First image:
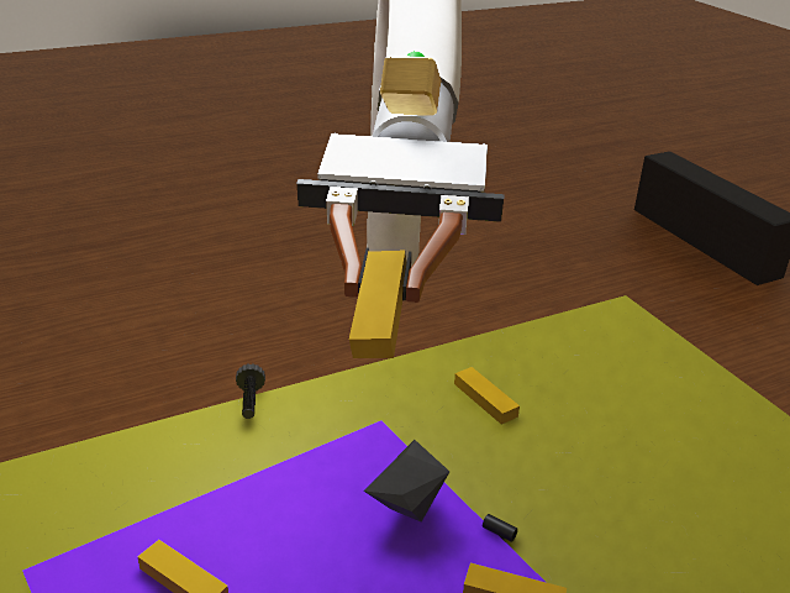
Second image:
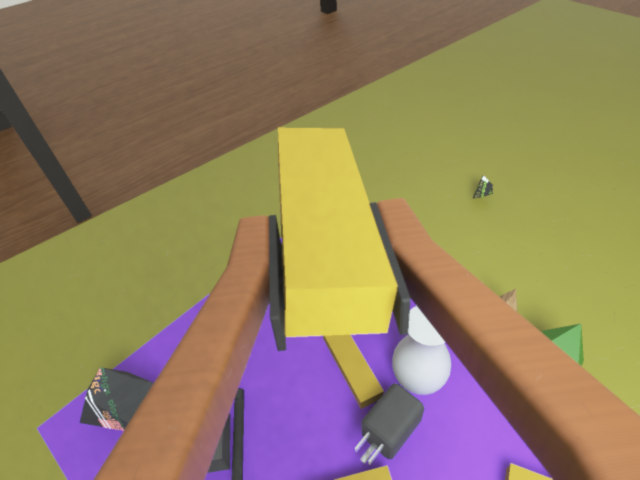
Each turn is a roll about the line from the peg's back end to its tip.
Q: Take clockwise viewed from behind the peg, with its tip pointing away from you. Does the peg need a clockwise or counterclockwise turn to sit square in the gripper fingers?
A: Counterclockwise
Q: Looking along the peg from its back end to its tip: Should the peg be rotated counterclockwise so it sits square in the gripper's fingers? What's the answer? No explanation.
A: Yes
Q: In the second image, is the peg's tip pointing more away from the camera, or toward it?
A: Away
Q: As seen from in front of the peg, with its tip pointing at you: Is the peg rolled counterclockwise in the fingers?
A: Yes
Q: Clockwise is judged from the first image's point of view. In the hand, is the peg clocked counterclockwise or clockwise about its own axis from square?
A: Counterclockwise
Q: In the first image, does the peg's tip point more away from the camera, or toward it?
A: Toward
